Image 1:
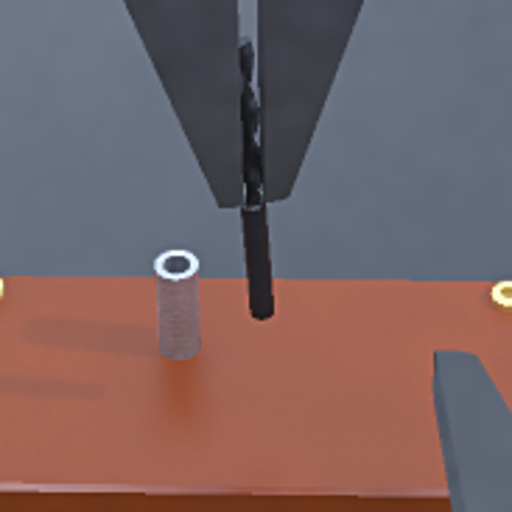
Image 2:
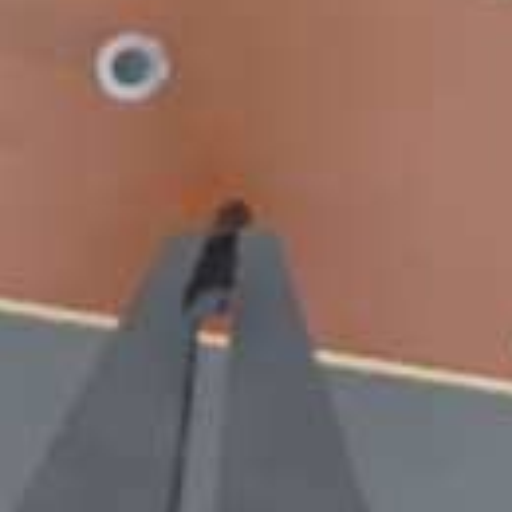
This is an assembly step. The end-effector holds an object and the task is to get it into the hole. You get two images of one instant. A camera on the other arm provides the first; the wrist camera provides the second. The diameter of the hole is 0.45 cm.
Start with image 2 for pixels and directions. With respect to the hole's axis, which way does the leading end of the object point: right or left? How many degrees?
Right, 3 deg
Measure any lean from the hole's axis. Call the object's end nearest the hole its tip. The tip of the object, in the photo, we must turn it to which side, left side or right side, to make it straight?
left
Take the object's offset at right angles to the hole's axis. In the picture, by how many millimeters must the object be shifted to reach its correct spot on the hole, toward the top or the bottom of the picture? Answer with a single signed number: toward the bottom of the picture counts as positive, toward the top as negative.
-16 mm
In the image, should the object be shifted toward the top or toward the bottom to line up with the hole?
Toward the top
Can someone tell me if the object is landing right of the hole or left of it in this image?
It's landing right of it.
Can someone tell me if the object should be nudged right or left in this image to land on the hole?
It should be nudged left.
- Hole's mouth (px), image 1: (176, 264)
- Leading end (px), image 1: (262, 313)
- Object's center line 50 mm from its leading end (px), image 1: (239, 43)
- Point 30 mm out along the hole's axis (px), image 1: (169, 111)
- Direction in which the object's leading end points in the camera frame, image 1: [0.06, 0.80, 0.60]
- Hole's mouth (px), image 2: (130, 67)
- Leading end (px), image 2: (234, 217)
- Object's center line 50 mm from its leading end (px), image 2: (204, 306)
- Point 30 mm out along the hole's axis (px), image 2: (113, 72)
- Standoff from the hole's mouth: 3 mm
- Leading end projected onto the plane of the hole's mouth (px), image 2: (234, 214)
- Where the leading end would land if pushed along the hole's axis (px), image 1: (262, 327)
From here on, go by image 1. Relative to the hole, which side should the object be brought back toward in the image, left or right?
Left
